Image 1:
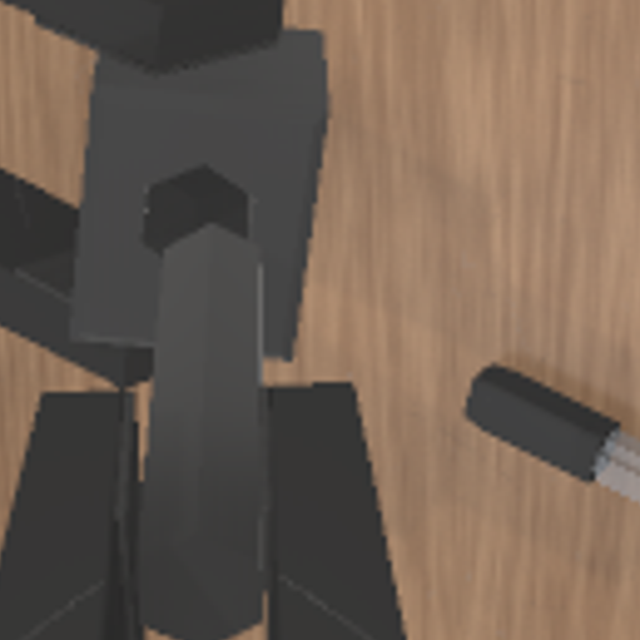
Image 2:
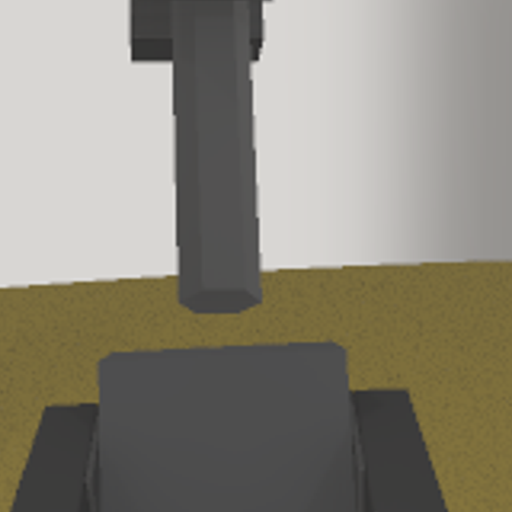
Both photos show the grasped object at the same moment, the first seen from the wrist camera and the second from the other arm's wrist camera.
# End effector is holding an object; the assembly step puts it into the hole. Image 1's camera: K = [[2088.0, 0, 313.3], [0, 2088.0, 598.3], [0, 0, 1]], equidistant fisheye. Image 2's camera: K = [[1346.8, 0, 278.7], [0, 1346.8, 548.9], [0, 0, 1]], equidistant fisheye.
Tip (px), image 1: (213, 272)
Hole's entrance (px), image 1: (197, 220)
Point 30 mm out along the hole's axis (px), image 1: (188, 367)
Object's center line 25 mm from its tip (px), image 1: (207, 404)
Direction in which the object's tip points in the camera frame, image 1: [-0.02, -0.57, 0.82]
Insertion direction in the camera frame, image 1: [-0.02, -0.57, 0.82]
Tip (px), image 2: (220, 302)
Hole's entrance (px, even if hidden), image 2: (214, 371)
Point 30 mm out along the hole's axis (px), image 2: (207, 144)
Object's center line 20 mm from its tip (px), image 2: (215, 155)
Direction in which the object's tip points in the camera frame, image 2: [0.05, 0.99, -0.15]
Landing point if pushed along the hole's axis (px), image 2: (223, 375)
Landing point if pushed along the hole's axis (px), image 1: (215, 231)
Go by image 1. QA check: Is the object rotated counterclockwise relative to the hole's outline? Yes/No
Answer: Yes
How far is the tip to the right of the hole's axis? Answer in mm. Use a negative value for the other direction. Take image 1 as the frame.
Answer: 2
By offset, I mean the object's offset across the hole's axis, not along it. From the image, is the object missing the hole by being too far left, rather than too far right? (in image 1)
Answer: No
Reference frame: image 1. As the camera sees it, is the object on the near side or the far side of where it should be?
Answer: the far side
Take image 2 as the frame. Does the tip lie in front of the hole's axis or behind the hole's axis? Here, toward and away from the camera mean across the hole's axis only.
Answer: Behind
